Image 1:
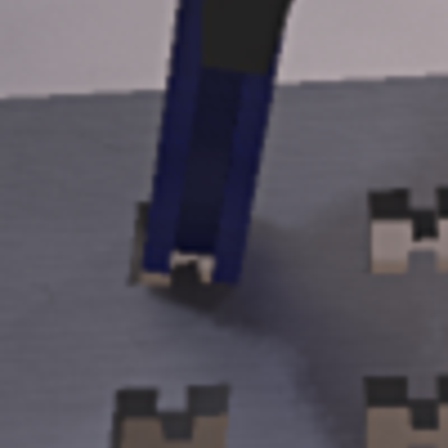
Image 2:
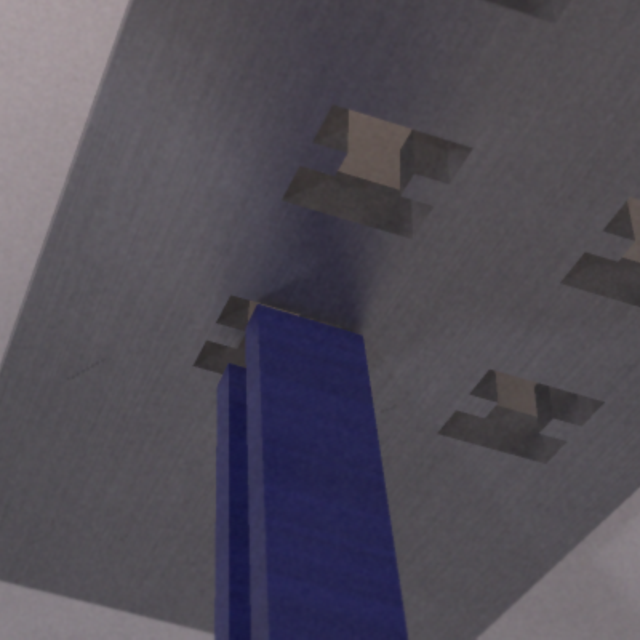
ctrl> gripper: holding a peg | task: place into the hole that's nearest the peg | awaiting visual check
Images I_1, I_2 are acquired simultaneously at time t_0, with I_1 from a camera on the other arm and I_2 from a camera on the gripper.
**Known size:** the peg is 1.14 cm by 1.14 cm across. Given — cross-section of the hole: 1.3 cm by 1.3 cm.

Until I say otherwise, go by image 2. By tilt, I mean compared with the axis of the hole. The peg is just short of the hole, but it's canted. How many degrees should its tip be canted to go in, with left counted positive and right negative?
-5°
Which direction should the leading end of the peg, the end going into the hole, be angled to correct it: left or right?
right
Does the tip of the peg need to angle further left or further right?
Further right
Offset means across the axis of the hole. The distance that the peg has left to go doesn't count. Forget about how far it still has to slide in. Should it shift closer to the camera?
No
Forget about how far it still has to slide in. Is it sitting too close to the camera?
Yes
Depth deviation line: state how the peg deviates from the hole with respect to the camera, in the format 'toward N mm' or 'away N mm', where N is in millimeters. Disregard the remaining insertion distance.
toward 0.7 mm
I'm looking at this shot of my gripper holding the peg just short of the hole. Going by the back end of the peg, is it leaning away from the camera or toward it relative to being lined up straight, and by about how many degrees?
Toward the camera, 13°
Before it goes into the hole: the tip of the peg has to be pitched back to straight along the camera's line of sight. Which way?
Toward the lens
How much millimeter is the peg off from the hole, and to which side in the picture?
1.9 mm to the right
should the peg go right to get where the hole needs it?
no
